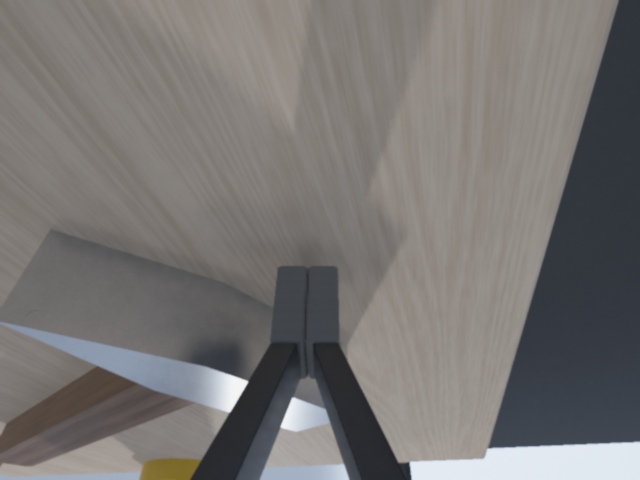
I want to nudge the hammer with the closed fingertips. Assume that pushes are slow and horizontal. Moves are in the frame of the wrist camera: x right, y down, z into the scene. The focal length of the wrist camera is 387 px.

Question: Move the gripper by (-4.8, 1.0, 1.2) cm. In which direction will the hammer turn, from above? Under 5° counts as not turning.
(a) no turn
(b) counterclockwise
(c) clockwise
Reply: b

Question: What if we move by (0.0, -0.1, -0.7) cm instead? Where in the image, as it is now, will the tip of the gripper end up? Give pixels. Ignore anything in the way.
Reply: (308, 288)

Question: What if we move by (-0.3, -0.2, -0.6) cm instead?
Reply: (299, 284)

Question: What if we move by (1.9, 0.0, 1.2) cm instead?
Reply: (366, 285)
